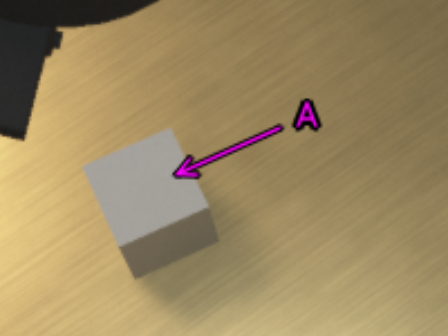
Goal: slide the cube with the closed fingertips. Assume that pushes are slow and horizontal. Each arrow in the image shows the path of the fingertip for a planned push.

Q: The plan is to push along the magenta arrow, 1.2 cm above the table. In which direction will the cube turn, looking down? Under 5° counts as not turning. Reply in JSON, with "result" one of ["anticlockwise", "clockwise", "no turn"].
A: {"result": "anticlockwise"}
